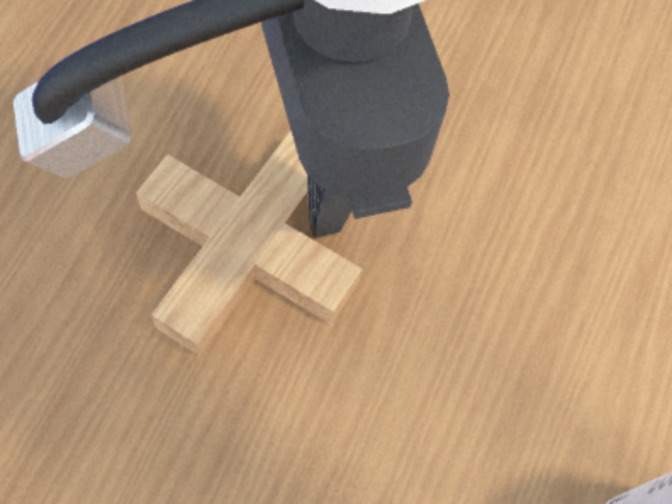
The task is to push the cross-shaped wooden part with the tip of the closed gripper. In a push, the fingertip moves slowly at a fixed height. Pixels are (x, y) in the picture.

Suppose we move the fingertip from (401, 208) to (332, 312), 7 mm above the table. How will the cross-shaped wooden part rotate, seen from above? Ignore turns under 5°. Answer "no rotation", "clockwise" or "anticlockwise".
clockwise
